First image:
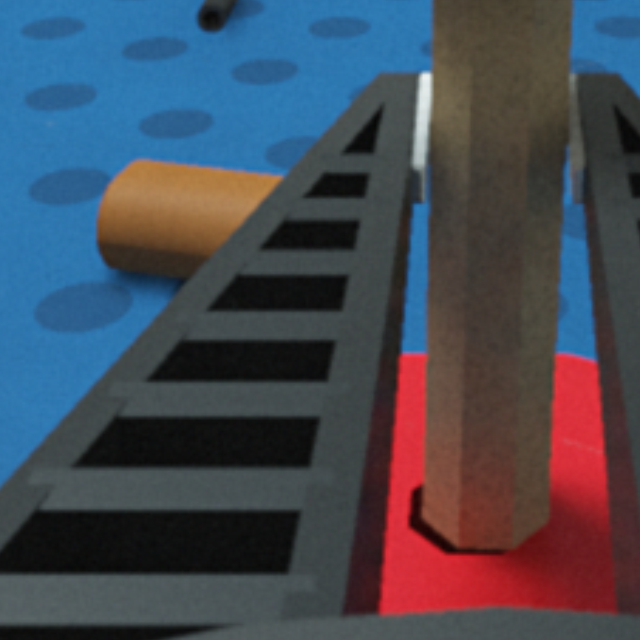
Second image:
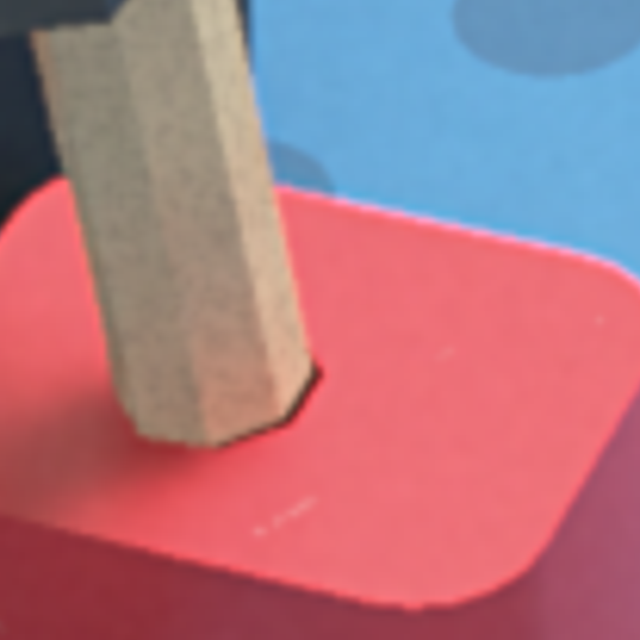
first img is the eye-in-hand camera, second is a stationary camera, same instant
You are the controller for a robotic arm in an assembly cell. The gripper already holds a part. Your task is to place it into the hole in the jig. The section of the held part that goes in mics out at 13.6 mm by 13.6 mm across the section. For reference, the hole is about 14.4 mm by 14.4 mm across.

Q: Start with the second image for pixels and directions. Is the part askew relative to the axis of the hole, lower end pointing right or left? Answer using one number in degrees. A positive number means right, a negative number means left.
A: 5
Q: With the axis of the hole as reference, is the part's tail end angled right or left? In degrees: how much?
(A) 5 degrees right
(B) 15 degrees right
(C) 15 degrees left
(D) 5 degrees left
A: D
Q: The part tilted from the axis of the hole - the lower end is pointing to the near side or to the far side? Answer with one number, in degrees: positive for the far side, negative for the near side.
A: -1
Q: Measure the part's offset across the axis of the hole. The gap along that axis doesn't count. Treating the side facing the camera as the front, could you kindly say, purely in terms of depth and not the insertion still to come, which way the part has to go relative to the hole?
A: Toward the back
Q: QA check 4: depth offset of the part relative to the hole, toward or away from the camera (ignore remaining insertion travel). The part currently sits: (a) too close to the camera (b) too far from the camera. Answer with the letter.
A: a
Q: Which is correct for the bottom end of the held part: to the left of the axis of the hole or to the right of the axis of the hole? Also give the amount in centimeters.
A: left, 0.04 cm
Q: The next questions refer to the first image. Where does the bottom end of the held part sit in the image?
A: [485, 500]
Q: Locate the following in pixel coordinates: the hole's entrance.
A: [474, 508]
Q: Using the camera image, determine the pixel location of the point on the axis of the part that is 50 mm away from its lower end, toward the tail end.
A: [499, 87]
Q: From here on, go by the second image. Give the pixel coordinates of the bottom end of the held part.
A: [213, 380]
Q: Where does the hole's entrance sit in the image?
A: [219, 379]
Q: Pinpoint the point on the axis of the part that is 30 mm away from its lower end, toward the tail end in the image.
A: [144, 66]
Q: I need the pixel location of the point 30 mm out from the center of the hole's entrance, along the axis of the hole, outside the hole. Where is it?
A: [190, 64]
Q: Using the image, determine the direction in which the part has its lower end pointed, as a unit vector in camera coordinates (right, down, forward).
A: [0.10, 0.80, 0.60]
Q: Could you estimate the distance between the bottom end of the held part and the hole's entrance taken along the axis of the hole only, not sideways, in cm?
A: 0.09 cm
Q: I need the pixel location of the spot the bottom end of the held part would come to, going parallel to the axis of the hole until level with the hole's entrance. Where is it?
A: [214, 389]
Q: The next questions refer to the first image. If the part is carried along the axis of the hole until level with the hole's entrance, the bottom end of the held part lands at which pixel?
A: [485, 507]
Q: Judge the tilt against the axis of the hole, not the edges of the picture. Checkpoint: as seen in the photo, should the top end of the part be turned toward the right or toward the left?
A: left
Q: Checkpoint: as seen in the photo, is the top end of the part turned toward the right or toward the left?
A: right
